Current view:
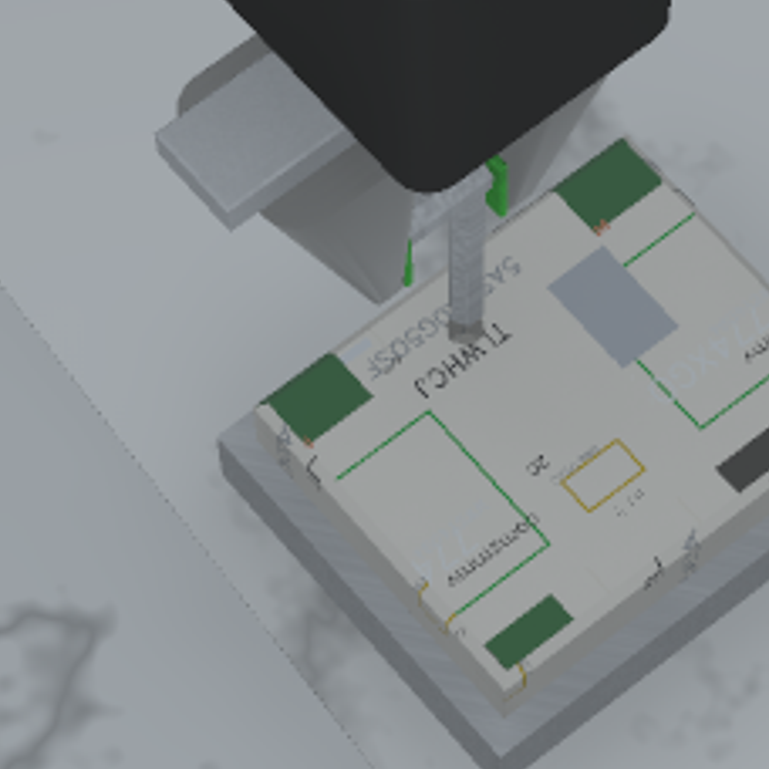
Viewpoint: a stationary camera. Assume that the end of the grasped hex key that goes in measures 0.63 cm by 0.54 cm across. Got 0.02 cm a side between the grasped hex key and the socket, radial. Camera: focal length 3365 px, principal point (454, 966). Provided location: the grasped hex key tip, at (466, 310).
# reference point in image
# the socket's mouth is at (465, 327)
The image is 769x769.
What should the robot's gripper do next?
It's lined up and straight, so slide it straight in.
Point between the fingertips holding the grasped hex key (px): (444, 237)
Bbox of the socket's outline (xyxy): [447, 311, 483, 344]
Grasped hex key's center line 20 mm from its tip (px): (466, 251)
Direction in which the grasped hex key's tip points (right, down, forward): [0.00, 0.30, 0.95]
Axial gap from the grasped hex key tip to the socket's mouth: 6 mm
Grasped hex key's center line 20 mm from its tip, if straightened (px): (466, 251)
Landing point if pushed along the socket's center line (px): (466, 328)
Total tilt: 0°
